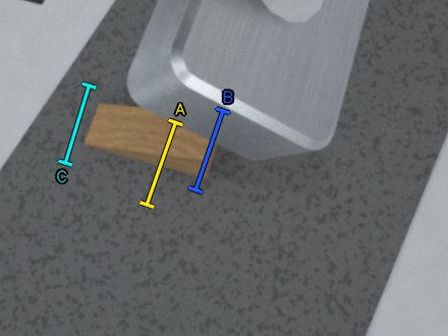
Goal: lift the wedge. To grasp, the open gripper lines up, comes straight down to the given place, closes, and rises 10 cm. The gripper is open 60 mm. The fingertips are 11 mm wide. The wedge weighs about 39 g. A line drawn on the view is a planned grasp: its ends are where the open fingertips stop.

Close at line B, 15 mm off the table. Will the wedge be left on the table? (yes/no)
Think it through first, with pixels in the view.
Open fingertips: [195, 190] and [222, 110]
Way in: clear.
The fingers overlap it by 25 mm from their tips.
Width at the pads: 32 mm
Once gripped, the pads press on it head-on.
Weight: about 39 g
Center of mass: [168, 138], 31 mm horizontally from the middle of where it's gripped
The pads can hold that.
Answer: no
